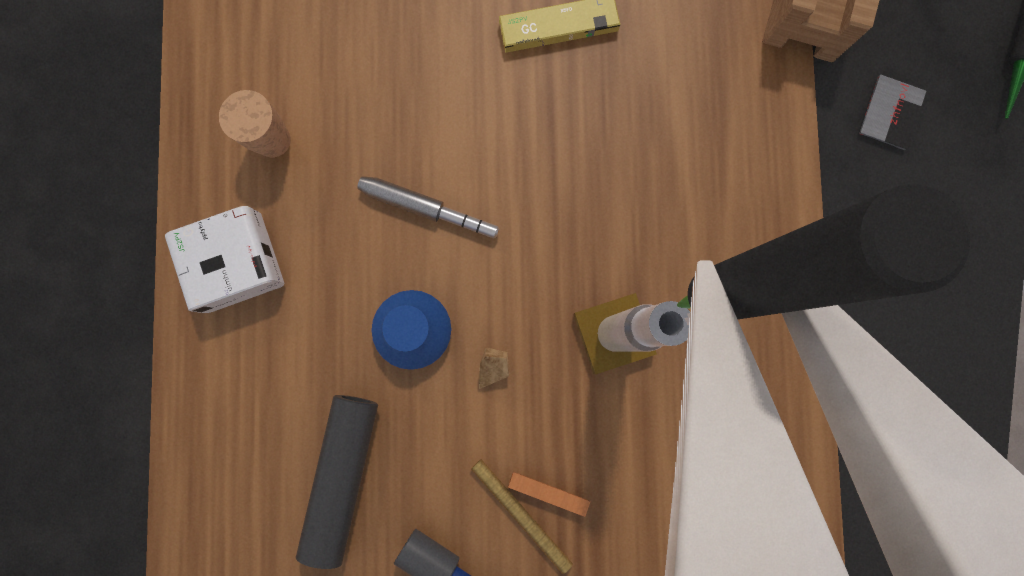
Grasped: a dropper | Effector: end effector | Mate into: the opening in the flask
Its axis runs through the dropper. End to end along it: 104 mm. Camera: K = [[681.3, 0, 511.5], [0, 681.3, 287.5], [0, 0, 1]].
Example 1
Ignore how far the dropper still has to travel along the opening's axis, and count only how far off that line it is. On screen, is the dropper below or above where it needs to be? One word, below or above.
above
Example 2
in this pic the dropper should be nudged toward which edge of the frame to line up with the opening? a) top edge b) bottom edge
b
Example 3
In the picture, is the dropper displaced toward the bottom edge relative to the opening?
No
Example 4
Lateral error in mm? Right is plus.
-5.8 mm
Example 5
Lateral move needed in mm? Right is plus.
5.8 mm
